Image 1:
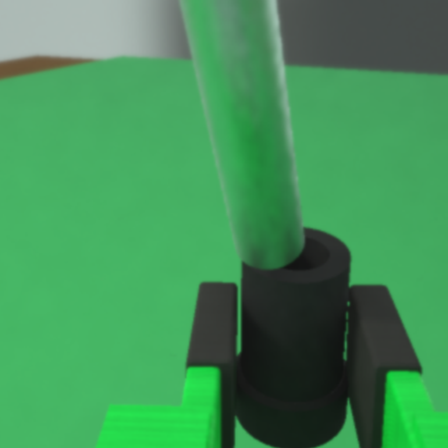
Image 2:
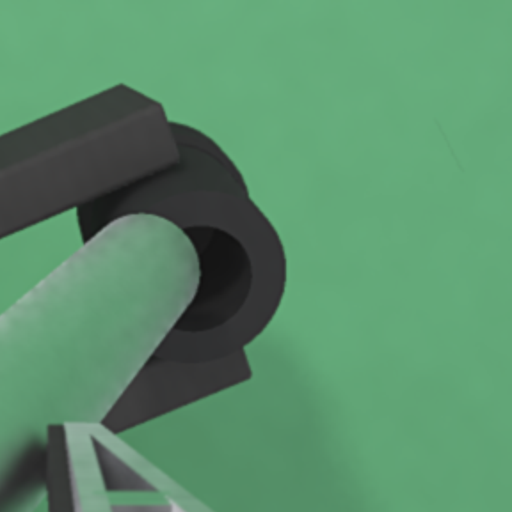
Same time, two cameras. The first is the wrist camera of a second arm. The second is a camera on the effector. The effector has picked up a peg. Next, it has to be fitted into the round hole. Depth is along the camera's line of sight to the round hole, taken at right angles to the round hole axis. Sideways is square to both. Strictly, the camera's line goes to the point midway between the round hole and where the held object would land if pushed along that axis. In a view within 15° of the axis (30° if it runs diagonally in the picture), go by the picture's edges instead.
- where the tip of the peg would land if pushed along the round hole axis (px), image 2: x=143, y=256
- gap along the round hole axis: 4.4 mm
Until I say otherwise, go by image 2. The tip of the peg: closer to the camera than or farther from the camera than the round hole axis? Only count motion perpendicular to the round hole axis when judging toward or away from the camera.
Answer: closer
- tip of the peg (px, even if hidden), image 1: x=270, y=247
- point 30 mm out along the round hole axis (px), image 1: x=300, y=122
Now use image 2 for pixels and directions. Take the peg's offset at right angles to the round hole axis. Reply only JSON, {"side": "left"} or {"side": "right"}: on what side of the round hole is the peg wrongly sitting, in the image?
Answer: {"side": "left"}
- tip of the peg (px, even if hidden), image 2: x=147, y=266
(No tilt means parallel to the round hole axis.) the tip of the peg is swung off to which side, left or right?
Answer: right
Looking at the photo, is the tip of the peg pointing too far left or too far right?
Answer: It's pointing too far right.
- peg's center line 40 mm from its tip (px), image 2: x=43, y=375
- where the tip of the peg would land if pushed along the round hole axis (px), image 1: x=270, y=265
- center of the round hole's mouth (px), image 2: x=196, y=279
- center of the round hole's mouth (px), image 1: x=295, y=252
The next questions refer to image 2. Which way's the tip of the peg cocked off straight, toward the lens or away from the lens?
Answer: Away
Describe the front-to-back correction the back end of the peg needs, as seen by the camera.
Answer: Leaning away from the camera
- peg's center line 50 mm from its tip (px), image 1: x=235, y=43
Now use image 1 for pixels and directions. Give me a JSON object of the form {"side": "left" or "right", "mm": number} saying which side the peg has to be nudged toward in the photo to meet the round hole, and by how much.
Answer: {"side": "right", "mm": 5.4}
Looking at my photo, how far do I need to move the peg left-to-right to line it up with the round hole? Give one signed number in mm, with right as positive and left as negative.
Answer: +5.4 mm
